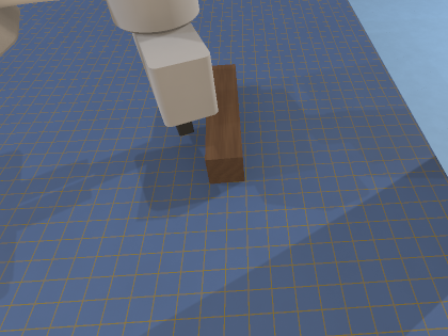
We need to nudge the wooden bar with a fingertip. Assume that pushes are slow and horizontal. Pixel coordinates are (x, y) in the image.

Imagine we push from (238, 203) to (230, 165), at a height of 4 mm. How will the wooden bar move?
It slides along with almost no turn.
